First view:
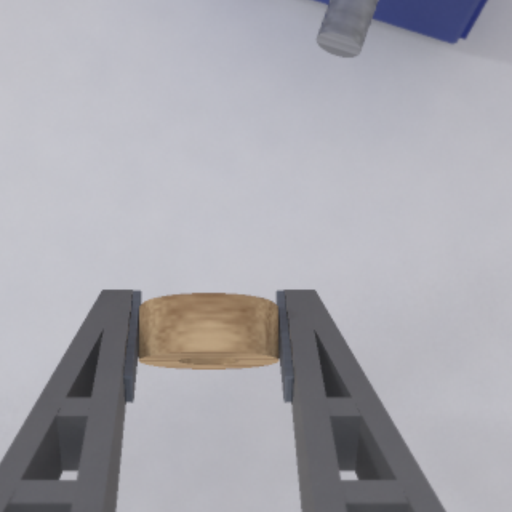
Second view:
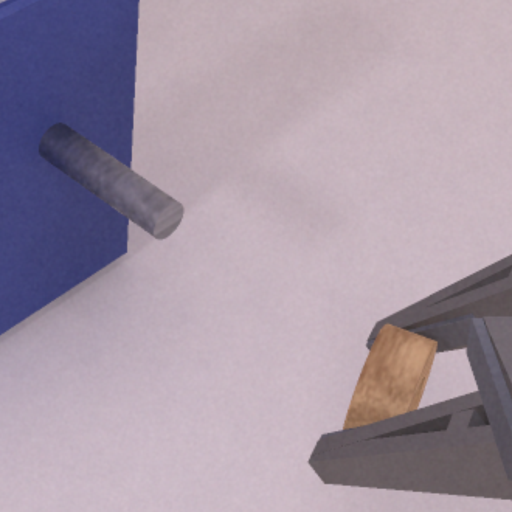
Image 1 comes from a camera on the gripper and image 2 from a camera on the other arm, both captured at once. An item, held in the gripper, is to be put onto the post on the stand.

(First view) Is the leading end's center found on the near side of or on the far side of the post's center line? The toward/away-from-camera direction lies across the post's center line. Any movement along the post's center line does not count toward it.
Near side

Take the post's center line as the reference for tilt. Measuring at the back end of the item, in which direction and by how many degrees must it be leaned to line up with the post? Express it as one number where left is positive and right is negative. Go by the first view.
+19.5°

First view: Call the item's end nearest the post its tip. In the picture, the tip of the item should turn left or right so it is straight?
right
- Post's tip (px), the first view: (338, 45)
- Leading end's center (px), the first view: (208, 305)
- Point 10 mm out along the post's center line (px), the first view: (316, 107)
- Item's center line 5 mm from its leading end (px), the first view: (208, 344)
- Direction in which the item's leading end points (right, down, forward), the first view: [0.00, -0.96, 0.27]
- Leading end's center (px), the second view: (363, 385)
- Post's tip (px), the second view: (169, 221)
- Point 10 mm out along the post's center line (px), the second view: (217, 255)
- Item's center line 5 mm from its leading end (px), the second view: (399, 398)
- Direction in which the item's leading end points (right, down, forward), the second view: [-0.90, -0.32, 0.29]
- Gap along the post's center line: 41 mm
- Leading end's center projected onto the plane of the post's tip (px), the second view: (147, 231)
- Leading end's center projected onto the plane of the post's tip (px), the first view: (307, 32)

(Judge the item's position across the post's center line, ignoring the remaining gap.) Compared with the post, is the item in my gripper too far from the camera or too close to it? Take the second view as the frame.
It's too close to the camera.

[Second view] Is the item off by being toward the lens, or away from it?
Toward the lens, 4 mm.
